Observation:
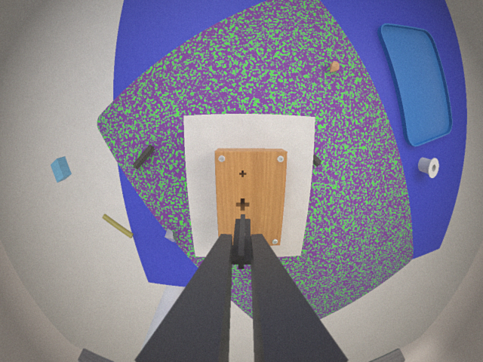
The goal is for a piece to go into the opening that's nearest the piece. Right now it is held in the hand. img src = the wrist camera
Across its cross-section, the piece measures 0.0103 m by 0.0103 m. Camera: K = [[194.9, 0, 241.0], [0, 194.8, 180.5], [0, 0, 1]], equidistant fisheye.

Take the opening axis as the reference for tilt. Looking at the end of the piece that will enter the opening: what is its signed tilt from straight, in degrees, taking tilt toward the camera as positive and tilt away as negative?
4.9°
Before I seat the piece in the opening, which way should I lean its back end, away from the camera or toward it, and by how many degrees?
Toward the camera, by 4.9 degrees.
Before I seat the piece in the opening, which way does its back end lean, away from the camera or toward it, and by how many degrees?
Away from the camera, by 4.9 degrees.
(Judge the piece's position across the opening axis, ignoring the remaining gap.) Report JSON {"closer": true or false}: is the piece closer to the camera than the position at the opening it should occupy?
{"closer": false}
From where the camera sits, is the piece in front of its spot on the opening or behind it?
behind
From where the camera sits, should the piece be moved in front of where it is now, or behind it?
in front
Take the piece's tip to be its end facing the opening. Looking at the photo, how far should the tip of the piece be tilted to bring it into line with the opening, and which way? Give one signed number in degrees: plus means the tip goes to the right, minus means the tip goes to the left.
-1.8°
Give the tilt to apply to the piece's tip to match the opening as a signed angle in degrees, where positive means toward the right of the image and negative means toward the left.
-1.8°
